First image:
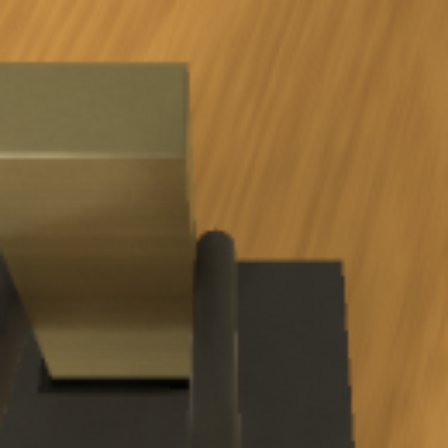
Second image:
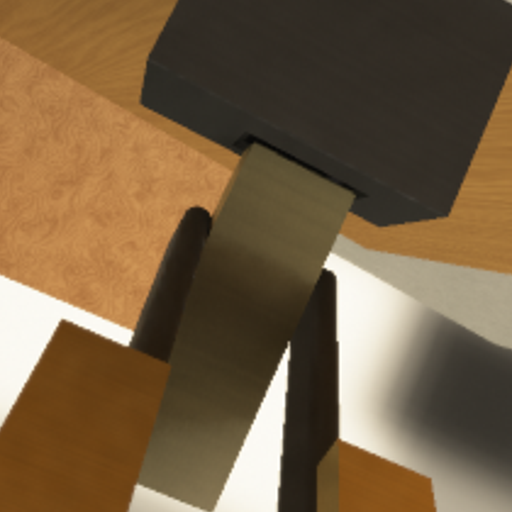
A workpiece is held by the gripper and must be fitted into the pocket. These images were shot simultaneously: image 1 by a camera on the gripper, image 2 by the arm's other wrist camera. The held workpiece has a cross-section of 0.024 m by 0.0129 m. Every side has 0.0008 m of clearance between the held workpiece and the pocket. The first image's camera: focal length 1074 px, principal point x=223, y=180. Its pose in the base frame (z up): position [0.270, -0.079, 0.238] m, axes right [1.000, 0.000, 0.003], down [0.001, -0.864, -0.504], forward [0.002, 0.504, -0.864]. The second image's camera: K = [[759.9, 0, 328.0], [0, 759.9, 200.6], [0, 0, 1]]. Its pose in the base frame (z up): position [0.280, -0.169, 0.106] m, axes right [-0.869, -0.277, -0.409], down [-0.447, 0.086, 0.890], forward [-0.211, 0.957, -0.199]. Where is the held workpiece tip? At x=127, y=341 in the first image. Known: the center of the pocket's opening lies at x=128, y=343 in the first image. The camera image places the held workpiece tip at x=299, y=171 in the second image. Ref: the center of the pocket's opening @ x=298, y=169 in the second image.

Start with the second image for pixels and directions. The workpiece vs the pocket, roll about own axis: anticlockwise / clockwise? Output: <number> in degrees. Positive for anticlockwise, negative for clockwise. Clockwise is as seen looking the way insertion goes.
0

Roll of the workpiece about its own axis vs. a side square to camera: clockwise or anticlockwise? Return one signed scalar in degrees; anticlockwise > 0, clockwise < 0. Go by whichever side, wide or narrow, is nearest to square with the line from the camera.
-9
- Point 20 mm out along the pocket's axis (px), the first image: x=118, y=294
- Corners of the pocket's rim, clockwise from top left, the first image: x=55, y=303, x=205, y=303, x=204, y=385, x=48, y=385
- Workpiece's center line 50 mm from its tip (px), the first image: x=96, y=192
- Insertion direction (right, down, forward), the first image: [0.00, 0.50, 0.86]
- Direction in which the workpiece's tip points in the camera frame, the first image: [0.00, 0.50, 0.86]
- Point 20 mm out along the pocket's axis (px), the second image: x=258, y=254
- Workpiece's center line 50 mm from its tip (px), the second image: x=196, y=390
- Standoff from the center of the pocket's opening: 0 mm
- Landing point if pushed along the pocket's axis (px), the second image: x=299, y=170
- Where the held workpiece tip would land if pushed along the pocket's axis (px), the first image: x=127, y=341
